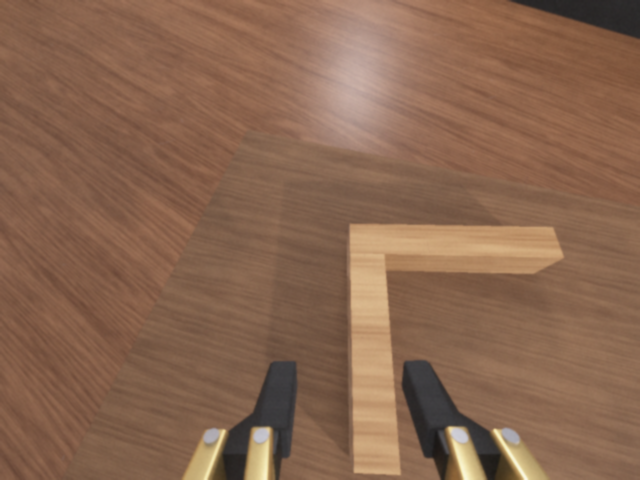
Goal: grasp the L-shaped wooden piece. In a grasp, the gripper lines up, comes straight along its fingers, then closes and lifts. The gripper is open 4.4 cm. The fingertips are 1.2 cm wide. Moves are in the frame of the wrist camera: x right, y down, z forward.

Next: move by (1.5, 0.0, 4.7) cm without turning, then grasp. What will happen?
It's held firmly, and lifts cleanly.
